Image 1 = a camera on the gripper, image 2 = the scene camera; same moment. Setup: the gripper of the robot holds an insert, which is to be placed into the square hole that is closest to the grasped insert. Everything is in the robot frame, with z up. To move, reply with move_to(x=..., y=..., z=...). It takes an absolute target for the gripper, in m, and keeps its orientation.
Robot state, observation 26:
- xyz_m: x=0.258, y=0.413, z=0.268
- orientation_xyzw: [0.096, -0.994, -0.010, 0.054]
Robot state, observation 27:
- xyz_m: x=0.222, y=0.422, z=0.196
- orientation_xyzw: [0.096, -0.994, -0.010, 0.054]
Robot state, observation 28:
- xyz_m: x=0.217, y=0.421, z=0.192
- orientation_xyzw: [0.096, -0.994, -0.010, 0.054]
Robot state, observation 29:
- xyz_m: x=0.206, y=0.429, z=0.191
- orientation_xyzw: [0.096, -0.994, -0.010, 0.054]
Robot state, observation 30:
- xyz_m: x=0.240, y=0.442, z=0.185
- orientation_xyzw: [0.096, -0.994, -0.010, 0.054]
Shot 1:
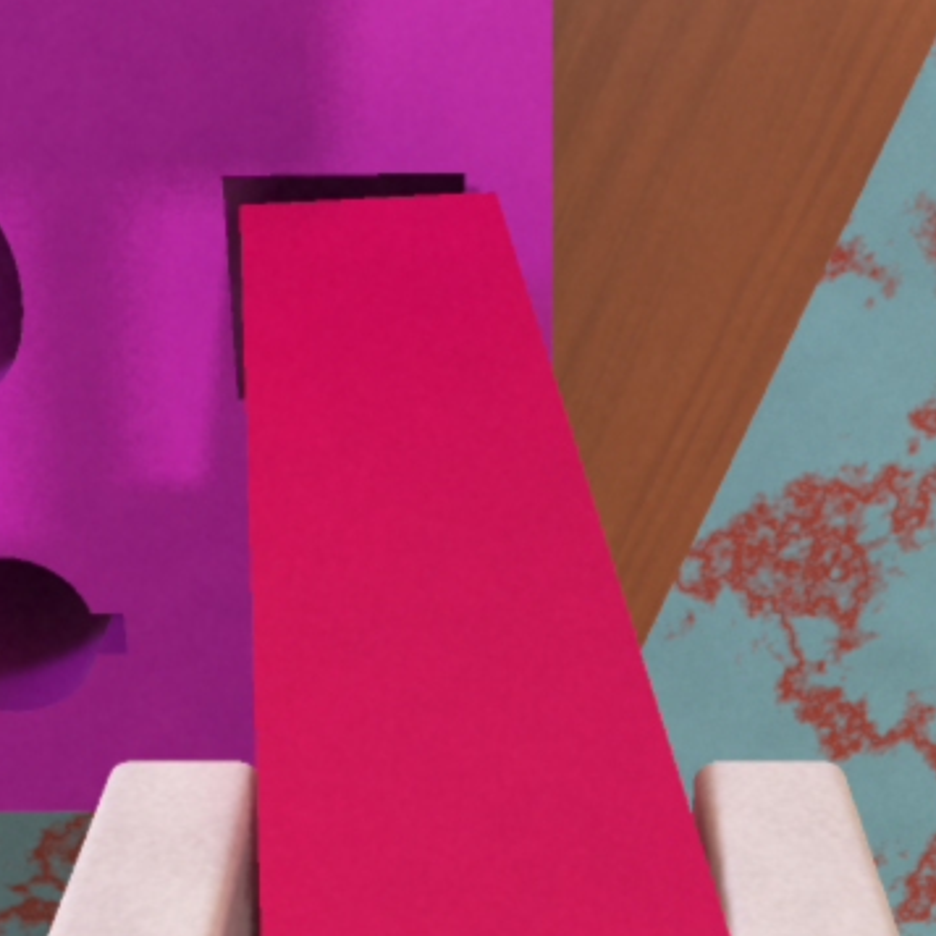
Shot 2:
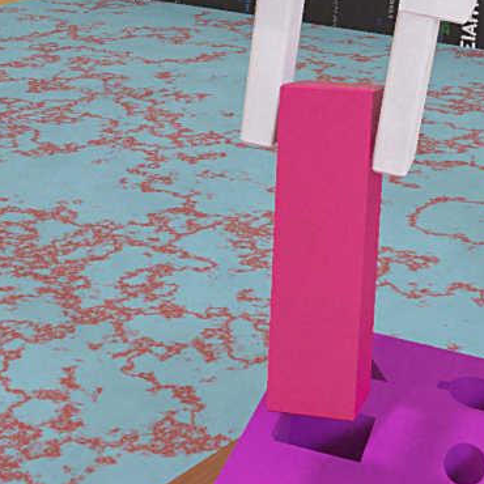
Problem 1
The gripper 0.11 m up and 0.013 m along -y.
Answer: move_to(x=0.240, y=0.429, z=0.295)
